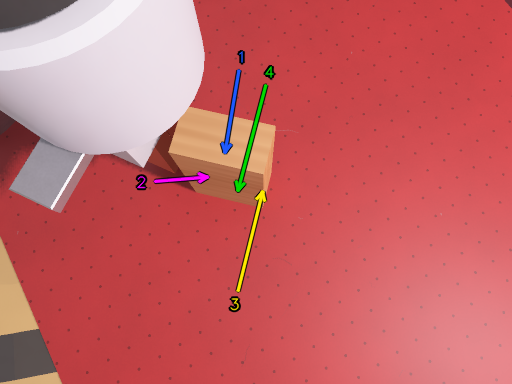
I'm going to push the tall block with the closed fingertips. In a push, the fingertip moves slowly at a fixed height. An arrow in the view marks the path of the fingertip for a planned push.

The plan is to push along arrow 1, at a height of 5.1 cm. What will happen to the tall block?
It starts to tip over.
